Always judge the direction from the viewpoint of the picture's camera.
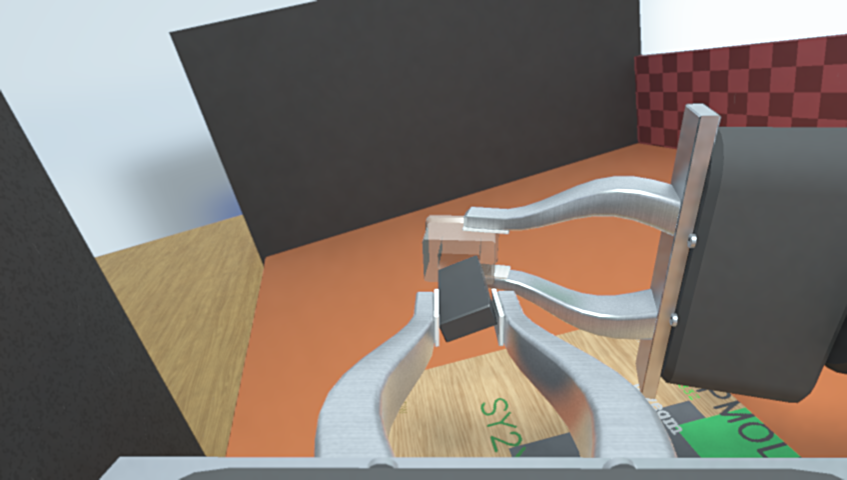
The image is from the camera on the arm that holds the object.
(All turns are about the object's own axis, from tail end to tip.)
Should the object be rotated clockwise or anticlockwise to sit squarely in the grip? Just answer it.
clockwise
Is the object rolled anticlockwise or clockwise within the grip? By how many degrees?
anticlockwise, 21.6 degrees
